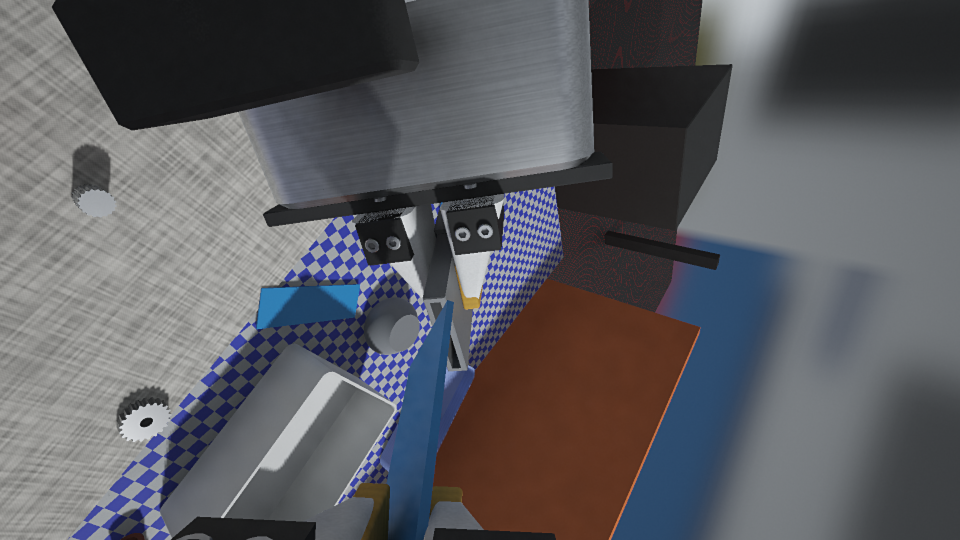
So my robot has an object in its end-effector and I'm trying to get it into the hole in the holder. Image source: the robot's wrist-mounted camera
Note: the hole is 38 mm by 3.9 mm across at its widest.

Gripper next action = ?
Twist the object 34° counterclockwise, as seen from its back end. Shift the object 5.8 mm right and 19.4 mm to the far side. Then guide it straight in.
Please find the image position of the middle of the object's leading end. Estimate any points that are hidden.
(430, 336)
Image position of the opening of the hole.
(446, 338)
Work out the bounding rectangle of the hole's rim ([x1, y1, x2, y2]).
[429, 302, 461, 368]
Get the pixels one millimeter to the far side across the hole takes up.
1.7
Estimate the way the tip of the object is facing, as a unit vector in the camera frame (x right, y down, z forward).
[0.03, -0.65, 0.76]
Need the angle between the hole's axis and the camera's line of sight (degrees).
50
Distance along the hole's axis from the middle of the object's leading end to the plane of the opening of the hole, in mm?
16.7 mm
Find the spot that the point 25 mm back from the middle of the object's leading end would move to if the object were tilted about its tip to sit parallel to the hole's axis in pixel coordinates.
(416, 408)
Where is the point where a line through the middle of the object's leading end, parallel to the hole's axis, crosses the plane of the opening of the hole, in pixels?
(437, 299)
